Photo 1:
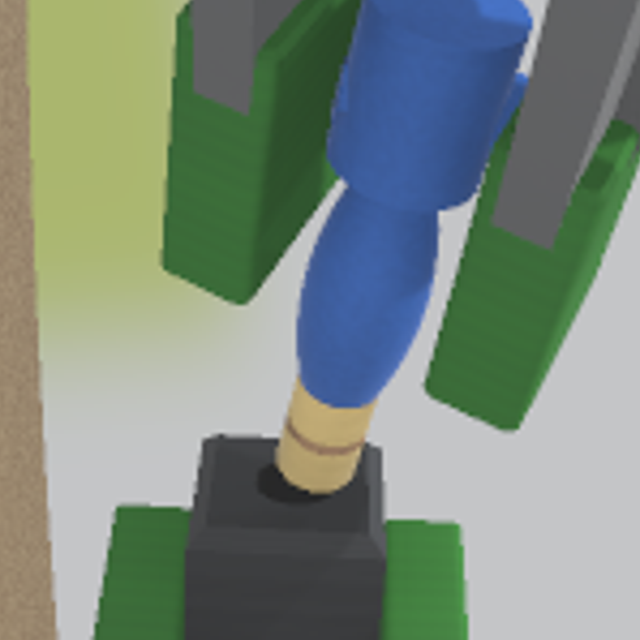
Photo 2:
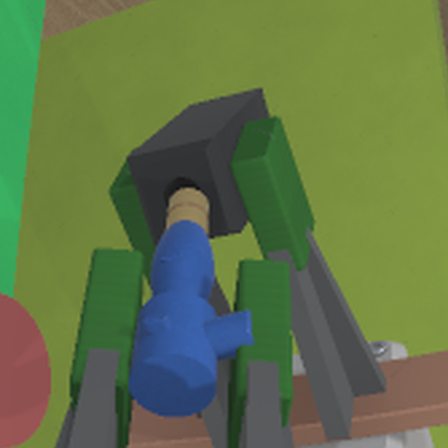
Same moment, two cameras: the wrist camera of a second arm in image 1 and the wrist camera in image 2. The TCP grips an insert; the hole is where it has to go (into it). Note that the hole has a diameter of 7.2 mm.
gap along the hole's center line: 2.5 mm
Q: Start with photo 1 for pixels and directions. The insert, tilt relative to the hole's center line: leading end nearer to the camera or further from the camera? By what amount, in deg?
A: further, 15 deg
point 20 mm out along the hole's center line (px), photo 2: [147, 237]
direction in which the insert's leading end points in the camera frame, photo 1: [-0.21, 0.77, 0.61]
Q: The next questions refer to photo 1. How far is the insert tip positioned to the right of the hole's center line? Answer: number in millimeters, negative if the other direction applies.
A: +1.6
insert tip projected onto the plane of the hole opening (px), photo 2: [192, 199]
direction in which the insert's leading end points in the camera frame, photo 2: [0.02, -0.42, 0.91]
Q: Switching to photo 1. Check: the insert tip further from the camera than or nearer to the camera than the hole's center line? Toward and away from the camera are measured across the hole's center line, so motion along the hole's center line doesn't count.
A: nearer
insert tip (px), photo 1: [314, 463]
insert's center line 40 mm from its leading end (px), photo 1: [429, 74]
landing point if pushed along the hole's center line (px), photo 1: [313, 488]
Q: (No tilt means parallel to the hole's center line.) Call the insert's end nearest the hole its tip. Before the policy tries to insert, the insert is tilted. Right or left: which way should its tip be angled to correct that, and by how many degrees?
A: Right, 9 degrees
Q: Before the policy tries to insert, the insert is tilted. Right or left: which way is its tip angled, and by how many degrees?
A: Left, 9 degrees
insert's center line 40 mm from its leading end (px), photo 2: [174, 357]
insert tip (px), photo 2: [188, 204]
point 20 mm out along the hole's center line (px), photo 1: [306, 273]
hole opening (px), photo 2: [183, 196]
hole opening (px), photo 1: [295, 482]
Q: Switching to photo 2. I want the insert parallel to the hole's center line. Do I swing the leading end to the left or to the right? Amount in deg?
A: right, 13 deg
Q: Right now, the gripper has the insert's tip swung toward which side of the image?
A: Left
